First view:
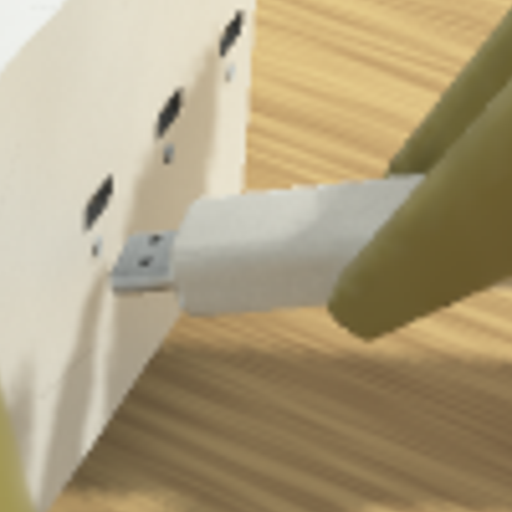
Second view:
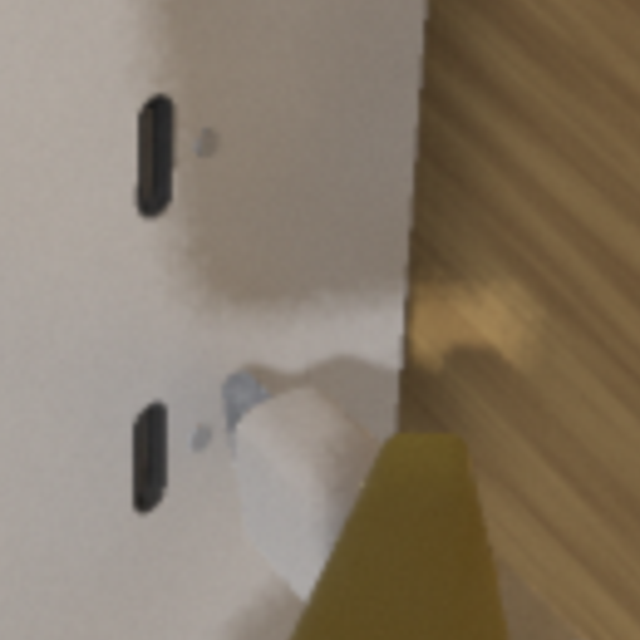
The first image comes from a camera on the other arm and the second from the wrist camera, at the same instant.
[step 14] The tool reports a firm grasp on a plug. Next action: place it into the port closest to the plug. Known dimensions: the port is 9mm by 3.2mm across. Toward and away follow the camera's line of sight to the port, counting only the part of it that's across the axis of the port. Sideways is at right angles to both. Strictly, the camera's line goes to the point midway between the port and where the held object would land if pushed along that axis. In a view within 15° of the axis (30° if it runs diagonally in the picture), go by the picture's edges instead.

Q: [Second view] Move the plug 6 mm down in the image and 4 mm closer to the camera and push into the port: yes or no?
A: No. Tilt the plug's back end 11° up in the image and 12° farther from the camera, pivoting on its leading end. Turn it 10° clockwise, as seen from its back end. Then make that move, and push it straight in.

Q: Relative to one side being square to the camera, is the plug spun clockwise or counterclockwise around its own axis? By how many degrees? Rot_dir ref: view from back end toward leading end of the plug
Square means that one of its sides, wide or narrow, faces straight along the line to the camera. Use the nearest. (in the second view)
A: 28° clockwise
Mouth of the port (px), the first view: [98, 203]
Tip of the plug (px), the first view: [121, 265]
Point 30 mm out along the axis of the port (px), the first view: [413, 258]
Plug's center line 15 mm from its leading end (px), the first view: [271, 250]
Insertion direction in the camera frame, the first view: [-0.95, -0.15, 0.26]
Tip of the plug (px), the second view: [240, 417]
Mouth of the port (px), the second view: [150, 458]
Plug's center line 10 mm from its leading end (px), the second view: [305, 484]
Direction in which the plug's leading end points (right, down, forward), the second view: [-0.57, -0.35, 0.74]
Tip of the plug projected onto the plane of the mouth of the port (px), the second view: [221, 407]
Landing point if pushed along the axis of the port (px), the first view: [100, 261]

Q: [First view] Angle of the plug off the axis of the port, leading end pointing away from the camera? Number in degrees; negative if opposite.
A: 8

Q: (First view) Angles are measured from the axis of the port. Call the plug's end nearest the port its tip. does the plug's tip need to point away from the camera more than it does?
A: no
